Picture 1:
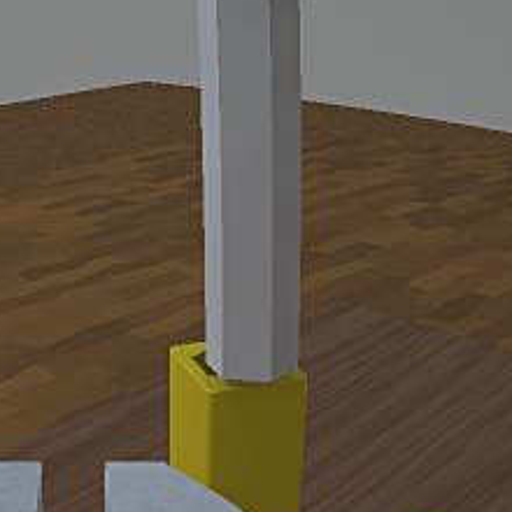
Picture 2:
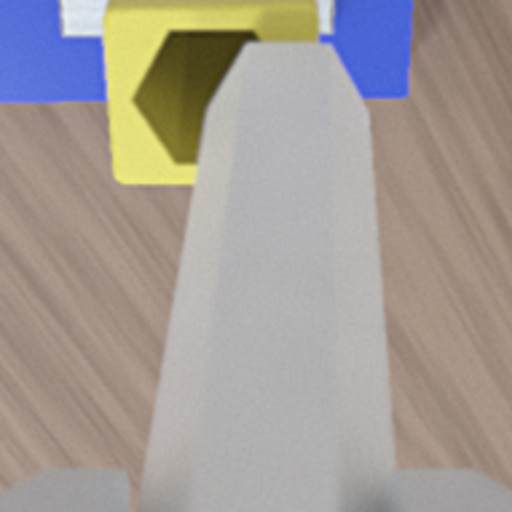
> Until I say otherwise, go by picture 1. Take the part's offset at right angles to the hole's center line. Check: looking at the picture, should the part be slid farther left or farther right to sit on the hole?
Farther left

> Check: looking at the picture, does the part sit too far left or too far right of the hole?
Too far right

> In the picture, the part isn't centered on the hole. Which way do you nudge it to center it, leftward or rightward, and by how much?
Leftward, 3 mm

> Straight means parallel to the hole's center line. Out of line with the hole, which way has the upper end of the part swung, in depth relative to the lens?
Away from the lens

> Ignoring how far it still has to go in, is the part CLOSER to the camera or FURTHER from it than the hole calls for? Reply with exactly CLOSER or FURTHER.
CLOSER
